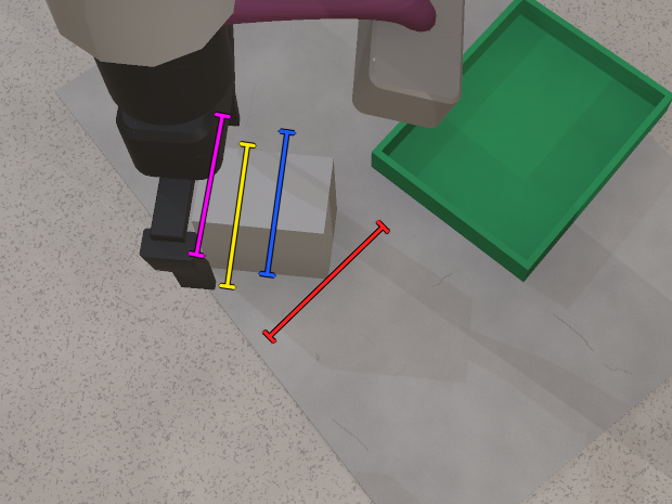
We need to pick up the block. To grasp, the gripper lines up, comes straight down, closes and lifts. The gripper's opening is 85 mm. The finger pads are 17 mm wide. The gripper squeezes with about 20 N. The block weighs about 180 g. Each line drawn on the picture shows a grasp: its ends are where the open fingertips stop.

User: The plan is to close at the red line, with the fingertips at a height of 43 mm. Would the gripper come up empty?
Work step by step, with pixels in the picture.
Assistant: Open fingertips: [269, 336] and [382, 226]
Way in: clear.
Between the pads: nothing. They close 4 mm to the side of it.
Answer: Yes.
